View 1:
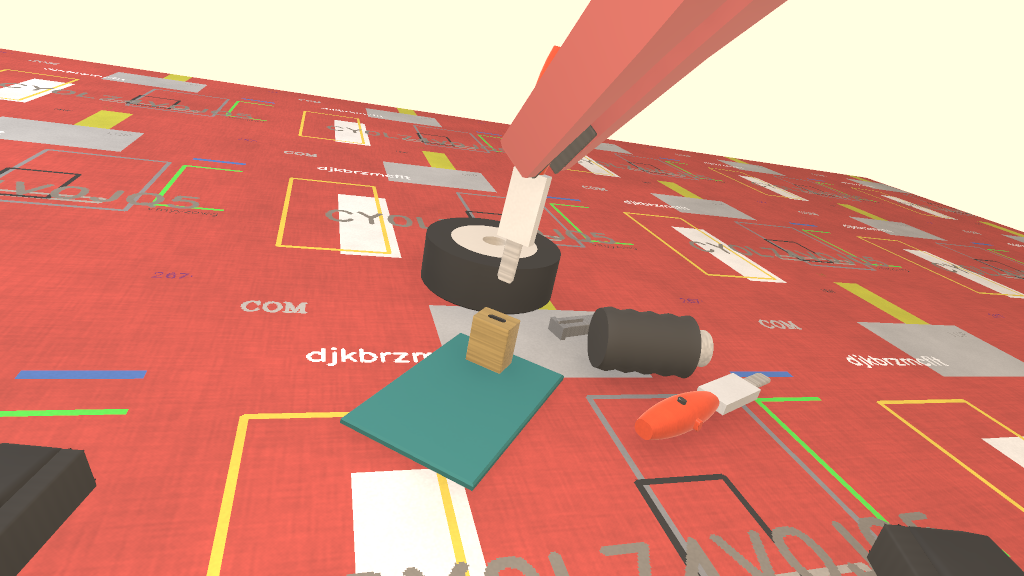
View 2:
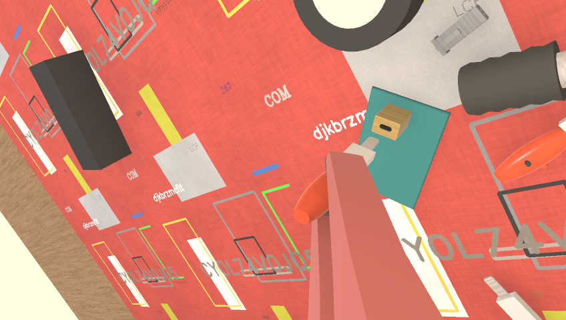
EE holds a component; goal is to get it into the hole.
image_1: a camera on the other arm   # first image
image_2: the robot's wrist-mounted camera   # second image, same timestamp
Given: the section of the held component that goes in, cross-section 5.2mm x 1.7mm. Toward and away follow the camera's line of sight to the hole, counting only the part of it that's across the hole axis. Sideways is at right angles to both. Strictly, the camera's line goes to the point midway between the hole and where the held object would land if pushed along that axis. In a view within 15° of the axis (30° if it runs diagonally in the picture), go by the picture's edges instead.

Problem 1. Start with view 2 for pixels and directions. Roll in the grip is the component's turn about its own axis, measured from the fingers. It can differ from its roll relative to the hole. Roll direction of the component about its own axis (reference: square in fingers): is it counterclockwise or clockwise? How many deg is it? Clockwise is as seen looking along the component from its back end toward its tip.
10° counterclockwise
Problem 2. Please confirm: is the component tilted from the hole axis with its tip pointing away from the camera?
yes
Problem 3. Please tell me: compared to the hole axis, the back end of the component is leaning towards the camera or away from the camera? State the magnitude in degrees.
4° towards
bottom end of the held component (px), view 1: [504, 280]
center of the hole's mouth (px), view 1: [497, 318]
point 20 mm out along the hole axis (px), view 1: [509, 258]
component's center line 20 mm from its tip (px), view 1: [521, 217]
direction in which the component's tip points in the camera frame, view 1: [-0.24, 0.90, 0.36]
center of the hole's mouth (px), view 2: [385, 127]
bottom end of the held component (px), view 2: [374, 139]
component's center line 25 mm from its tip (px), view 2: [351, 163]
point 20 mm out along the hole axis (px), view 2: [367, 146]
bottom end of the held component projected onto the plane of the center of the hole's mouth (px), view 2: [385, 127]
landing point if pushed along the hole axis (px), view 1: [497, 318]
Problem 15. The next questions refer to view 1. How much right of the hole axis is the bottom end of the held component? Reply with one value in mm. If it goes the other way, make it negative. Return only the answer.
0.0
